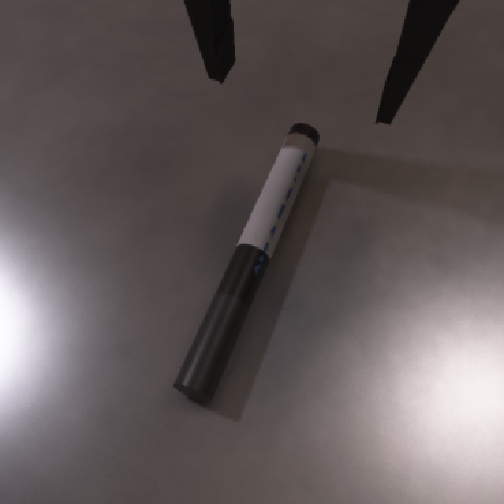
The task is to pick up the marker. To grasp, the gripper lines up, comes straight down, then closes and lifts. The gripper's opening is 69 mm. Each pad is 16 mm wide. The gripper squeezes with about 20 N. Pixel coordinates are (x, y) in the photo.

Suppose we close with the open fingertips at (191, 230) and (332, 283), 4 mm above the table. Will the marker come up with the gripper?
Yes.
